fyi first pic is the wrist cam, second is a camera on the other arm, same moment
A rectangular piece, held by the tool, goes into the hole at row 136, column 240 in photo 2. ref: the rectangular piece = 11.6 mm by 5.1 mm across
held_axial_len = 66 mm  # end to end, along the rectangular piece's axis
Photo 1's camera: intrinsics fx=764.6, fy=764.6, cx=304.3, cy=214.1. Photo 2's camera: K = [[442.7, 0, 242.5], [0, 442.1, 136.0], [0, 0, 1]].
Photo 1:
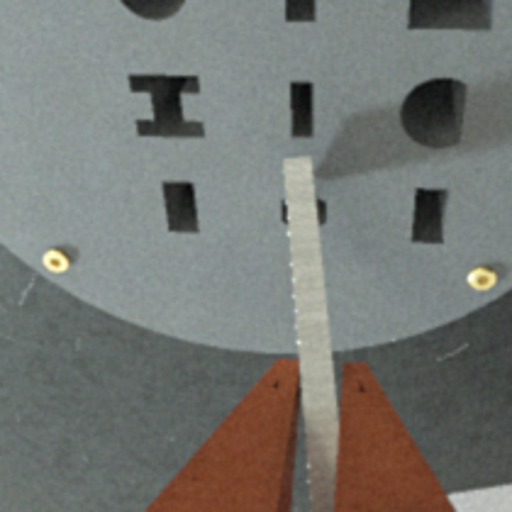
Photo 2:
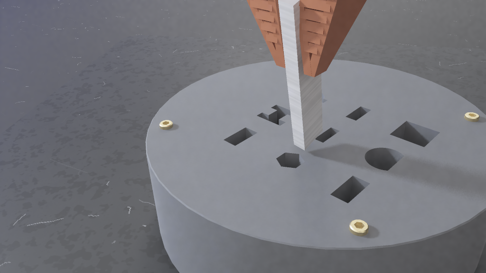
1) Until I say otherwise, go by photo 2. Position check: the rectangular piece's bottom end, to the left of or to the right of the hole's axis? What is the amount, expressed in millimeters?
27 mm right
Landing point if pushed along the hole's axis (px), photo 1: (300, 164)

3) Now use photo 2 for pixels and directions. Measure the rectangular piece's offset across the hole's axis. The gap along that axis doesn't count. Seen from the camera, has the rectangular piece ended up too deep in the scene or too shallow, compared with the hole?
Too shallow

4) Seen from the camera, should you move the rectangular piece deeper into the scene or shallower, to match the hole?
Deeper
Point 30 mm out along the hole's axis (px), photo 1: (145, 305)
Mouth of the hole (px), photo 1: (180, 207)
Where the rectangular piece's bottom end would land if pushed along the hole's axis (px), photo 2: (307, 146)
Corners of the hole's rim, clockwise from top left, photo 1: (161, 181), (193, 182), (199, 233), (168, 231)

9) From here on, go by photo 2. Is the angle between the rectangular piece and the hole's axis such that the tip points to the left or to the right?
Right
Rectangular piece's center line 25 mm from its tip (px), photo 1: (308, 289)

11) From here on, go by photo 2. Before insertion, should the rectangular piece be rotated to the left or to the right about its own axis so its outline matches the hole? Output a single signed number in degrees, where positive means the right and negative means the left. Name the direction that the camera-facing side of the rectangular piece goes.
0

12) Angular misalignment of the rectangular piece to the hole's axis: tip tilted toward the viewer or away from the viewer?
Away

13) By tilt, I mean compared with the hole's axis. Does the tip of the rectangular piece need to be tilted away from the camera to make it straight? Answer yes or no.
no
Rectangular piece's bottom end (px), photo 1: (298, 176)
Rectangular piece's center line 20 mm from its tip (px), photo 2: (306, 103)
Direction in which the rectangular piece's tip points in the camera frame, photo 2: [0.16, 0.61, 0.78]
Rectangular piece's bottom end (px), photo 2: (308, 137)
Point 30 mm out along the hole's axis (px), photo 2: (237, 68)
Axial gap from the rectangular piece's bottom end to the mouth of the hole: 4 mm

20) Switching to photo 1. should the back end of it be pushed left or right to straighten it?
left

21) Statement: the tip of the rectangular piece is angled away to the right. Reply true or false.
false
